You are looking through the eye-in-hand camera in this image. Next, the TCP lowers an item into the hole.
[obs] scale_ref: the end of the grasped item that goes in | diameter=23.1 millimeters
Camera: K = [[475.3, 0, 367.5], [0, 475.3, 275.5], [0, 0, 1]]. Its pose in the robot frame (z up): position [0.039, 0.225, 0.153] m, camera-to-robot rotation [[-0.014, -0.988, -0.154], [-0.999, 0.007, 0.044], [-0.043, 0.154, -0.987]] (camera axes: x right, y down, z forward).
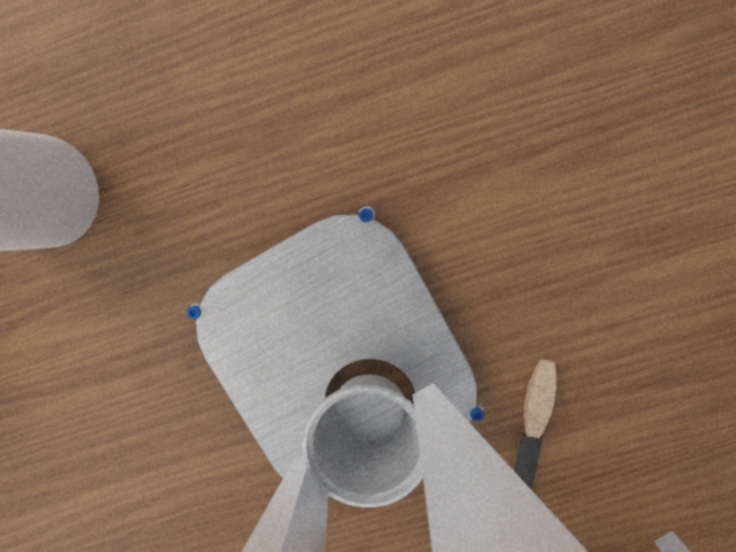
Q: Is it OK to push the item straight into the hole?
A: Yes. It's lined up and straight, so push it straight in.
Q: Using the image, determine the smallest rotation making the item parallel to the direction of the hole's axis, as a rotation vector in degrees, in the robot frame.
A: [0, 0, 0]
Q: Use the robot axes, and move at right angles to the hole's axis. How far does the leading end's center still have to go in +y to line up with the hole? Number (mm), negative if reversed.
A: -0.2
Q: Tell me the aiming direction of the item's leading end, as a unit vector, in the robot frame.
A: [0.00, 0.00, -1.00]
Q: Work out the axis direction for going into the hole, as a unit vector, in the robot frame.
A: [0.00, 0.00, -1.00]
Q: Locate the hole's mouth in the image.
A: (370, 403)
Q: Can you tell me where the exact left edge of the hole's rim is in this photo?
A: (324, 398)
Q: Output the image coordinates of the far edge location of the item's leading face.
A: (366, 442)
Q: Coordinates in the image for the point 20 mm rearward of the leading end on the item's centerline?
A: (366, 440)
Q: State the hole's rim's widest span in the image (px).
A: 93 px
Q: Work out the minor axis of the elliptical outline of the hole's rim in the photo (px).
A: 87 px
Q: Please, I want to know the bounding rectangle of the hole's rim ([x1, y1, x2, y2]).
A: [324, 358, 416, 446]
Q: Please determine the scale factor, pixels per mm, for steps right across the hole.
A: 3.1
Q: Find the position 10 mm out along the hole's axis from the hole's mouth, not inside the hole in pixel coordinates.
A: (369, 417)
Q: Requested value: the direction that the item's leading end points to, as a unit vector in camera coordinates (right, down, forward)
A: [0.04, -0.15, 0.99]
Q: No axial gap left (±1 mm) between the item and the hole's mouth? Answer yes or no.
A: Yes
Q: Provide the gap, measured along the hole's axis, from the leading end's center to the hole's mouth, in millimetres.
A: 0.2 mm
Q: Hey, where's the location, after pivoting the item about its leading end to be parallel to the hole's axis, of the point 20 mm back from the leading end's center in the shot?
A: (367, 440)
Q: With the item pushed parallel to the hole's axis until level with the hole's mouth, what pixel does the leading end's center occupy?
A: (369, 409)
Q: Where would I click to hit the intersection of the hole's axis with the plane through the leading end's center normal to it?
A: (370, 403)
